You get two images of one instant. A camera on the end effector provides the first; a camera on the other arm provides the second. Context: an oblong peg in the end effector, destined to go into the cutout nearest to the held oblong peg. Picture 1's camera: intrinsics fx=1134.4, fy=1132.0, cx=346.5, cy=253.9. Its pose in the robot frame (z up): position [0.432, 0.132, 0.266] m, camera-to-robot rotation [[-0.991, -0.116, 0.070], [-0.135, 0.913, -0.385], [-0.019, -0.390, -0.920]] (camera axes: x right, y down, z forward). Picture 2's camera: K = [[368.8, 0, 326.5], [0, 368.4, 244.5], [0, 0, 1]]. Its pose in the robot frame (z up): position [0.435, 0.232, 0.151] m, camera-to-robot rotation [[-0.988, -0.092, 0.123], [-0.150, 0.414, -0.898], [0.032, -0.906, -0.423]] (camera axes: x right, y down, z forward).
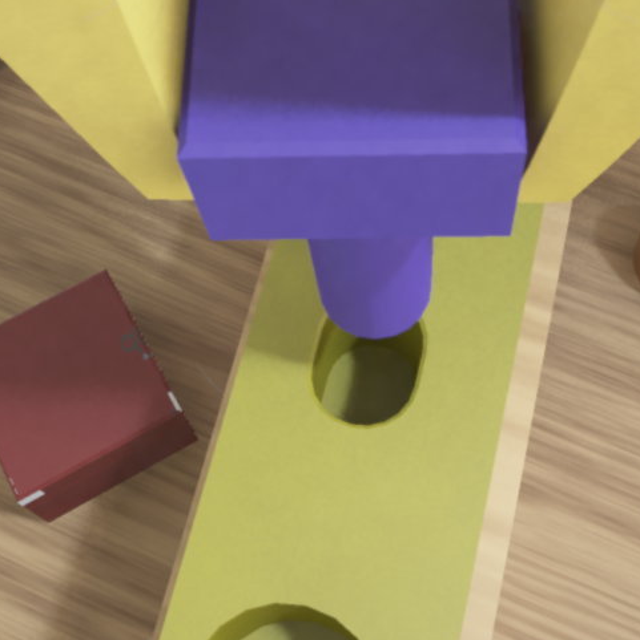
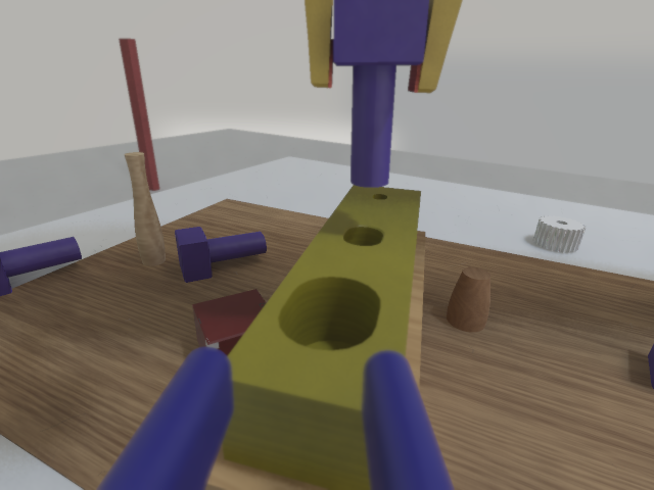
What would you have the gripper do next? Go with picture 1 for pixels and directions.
Tilt the oblong peg's top 2° right, pivoting on its tip. Roll it 13° clockwise, as seen from its top. Move the oblong peg 1 mm left and 6 mm toward the camera. Then guide it straight in.
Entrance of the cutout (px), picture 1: (367, 356)
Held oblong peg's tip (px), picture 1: (375, 266)
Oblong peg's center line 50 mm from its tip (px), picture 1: (359, 97)
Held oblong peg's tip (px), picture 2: (369, 180)
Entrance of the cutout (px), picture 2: (363, 234)
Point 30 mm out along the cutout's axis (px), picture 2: (368, 170)
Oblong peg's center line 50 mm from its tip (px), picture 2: (374, 56)
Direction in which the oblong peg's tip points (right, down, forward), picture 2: [0.01, 0.90, 0.43]
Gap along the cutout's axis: 24 mm
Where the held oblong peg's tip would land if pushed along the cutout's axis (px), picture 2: (365, 229)
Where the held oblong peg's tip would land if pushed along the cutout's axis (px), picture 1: (374, 320)

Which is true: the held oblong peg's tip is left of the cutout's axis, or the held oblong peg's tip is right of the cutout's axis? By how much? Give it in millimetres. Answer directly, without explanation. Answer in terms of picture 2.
Right, 1 mm

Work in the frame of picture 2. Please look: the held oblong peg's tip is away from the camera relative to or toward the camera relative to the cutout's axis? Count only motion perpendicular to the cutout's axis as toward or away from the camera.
Away

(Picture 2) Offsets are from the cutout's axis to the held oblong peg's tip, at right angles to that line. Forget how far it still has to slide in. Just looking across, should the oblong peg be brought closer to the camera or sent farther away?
closer

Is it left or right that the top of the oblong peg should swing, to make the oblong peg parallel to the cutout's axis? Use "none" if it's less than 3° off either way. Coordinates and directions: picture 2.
none
